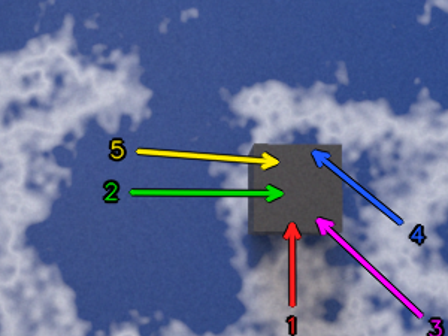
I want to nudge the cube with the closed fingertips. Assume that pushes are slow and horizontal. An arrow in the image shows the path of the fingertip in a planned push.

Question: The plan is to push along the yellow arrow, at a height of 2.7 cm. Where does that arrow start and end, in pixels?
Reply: From (138, 151) to (275, 162)

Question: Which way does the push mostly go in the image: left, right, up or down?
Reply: right

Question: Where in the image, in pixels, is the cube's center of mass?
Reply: (292, 191)

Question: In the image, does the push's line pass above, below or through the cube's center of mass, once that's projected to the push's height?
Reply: Above it

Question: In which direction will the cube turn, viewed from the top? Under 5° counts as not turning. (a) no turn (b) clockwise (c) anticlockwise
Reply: b
